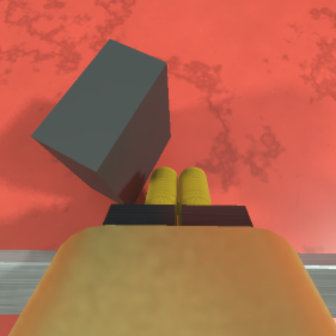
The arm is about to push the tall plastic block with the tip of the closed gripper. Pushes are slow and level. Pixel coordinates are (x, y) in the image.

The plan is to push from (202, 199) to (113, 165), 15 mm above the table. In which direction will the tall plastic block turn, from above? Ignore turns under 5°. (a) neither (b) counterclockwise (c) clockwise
c

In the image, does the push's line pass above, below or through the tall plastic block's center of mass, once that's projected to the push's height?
Below it

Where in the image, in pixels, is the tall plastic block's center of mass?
(121, 136)

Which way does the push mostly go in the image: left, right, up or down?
left
